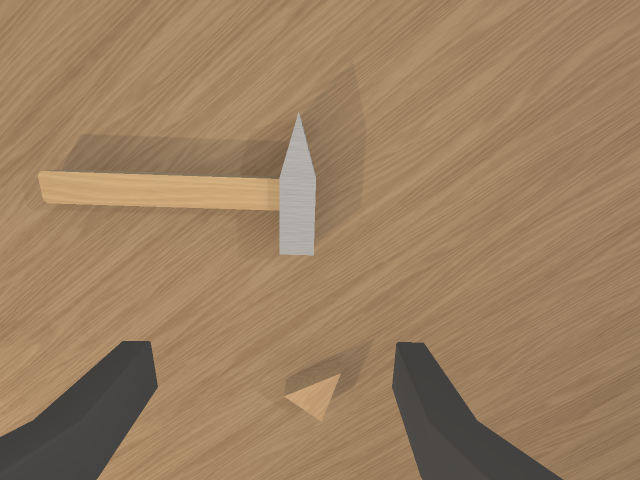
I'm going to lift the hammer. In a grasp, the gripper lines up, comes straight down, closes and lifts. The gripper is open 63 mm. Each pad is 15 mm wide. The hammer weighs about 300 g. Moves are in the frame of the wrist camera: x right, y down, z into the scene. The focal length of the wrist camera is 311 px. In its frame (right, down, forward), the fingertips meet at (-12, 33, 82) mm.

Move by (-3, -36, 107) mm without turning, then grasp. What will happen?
The fingers miss it, and close on air.
